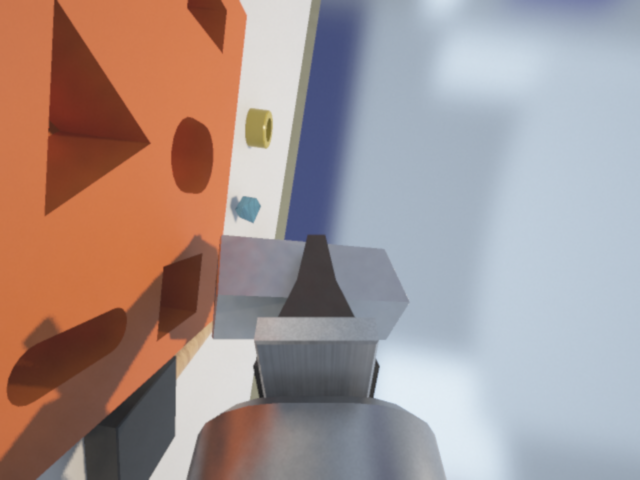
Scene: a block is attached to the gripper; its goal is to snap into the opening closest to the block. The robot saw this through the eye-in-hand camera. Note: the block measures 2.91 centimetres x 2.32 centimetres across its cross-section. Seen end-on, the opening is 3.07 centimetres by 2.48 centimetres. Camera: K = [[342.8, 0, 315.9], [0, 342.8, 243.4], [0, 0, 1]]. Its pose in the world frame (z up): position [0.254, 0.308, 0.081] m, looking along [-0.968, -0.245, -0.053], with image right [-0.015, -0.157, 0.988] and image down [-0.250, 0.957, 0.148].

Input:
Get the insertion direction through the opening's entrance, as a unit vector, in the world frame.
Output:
[0.00, 0.00, -1.00]
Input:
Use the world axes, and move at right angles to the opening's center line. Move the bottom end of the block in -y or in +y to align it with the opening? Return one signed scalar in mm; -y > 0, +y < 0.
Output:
-4.2
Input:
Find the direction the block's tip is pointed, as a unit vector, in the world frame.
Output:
[0.31, 0.14, -0.94]
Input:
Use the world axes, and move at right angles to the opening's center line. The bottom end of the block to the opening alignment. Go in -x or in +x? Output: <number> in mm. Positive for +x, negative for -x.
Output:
-2.0
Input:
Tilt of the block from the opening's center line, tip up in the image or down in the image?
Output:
Down
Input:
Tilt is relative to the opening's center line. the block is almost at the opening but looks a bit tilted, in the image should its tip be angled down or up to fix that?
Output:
its tip should be angled up.
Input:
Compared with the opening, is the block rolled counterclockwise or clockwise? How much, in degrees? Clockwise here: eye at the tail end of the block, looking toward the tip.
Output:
Counterclockwise, 32°
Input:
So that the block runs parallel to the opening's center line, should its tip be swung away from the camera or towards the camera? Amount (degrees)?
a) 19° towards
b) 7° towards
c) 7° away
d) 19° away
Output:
d
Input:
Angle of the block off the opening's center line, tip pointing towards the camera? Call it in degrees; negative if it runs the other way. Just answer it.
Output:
+19
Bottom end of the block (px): (215, 285)
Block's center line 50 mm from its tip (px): (346, 291)
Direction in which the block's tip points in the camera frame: [-0.96, -0.08, -0.28]
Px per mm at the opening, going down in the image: 2.8
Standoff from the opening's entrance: 12.1 mm
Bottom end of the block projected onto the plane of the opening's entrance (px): (182, 280)
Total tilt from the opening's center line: 20°
